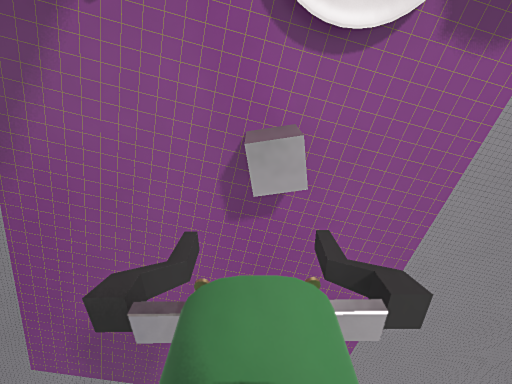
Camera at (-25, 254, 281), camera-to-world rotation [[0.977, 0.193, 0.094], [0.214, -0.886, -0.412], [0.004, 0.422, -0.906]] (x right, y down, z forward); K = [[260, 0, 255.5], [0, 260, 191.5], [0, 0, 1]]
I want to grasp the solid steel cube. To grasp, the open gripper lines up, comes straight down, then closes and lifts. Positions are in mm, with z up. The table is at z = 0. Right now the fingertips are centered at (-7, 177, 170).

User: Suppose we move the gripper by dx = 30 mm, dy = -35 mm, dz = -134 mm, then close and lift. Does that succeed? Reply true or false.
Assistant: false
